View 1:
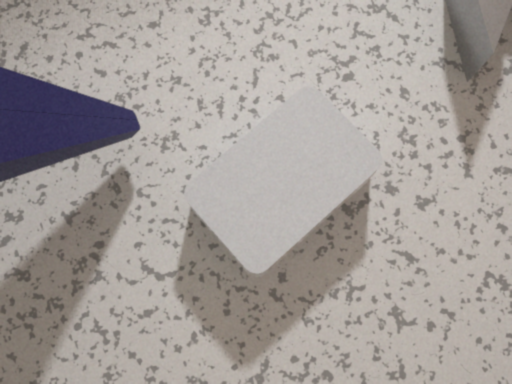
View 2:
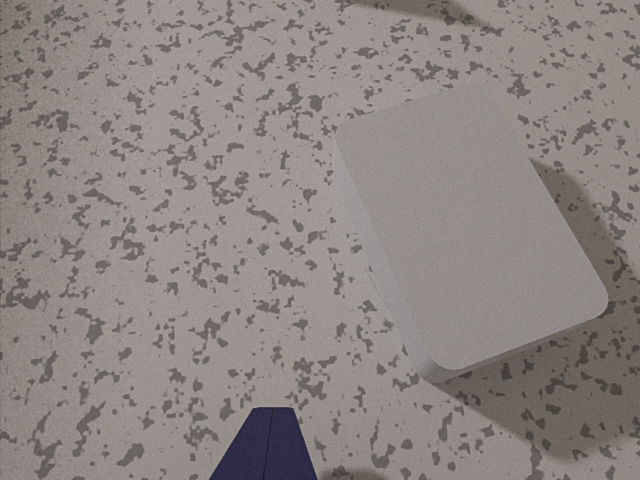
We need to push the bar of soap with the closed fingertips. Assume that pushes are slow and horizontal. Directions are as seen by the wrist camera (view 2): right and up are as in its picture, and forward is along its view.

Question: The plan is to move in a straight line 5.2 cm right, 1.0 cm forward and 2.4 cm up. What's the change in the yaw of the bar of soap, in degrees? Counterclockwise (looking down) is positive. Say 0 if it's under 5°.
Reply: 18
